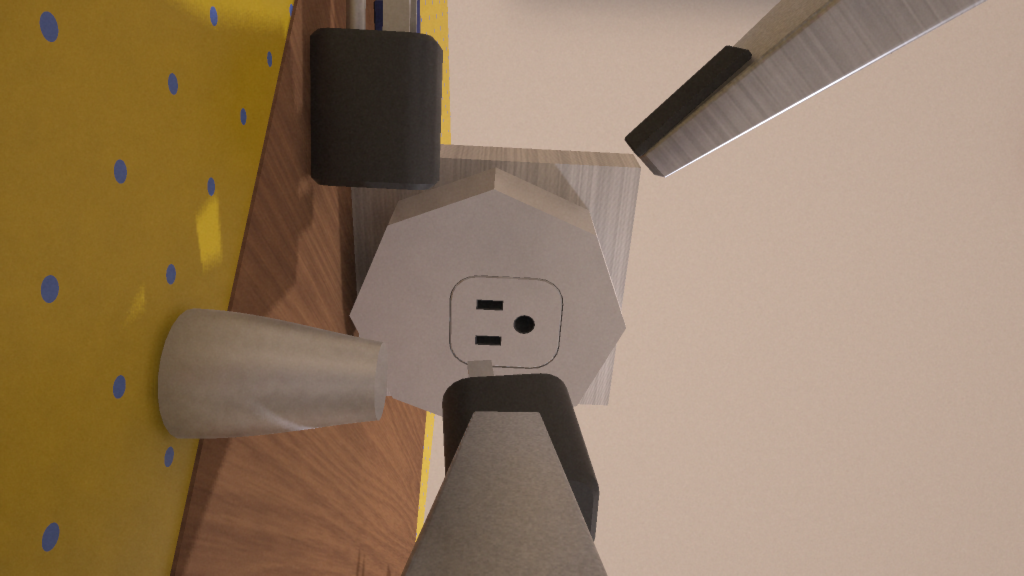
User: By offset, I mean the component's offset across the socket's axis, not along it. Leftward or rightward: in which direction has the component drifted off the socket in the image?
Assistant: Leftward
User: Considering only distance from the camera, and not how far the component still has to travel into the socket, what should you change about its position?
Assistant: Move it farther from the camera
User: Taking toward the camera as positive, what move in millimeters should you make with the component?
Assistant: -2 mm
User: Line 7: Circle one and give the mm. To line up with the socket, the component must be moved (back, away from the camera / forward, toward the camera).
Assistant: Back, away from the camera, 2 mm
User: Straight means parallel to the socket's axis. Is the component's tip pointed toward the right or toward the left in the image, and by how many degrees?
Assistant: Toward the left, 7°
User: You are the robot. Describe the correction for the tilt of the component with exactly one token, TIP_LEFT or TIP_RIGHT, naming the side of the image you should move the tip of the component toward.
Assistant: TIP_RIGHT
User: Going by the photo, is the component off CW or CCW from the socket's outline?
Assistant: It's off 2° CCW.
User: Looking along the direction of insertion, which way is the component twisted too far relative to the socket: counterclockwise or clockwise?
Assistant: counterclockwise
